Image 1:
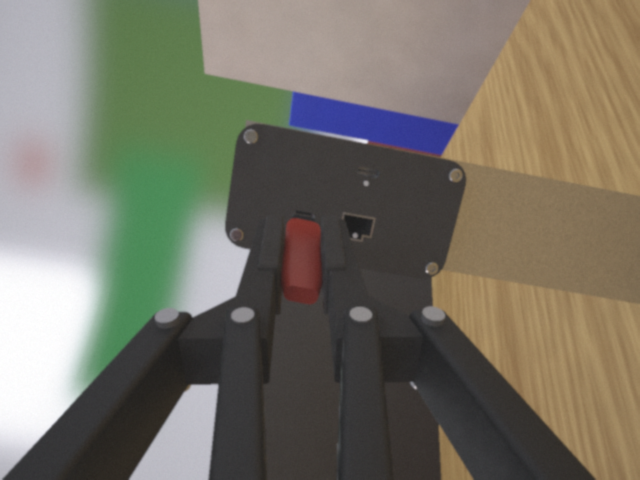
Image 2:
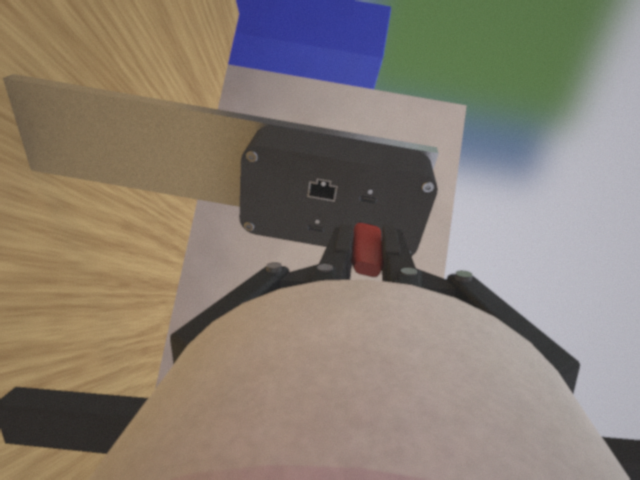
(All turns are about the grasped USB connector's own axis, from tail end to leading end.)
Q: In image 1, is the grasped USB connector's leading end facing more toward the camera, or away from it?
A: Away
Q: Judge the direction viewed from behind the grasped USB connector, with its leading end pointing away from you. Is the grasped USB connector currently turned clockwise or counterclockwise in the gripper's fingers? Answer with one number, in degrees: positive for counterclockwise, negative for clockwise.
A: -13
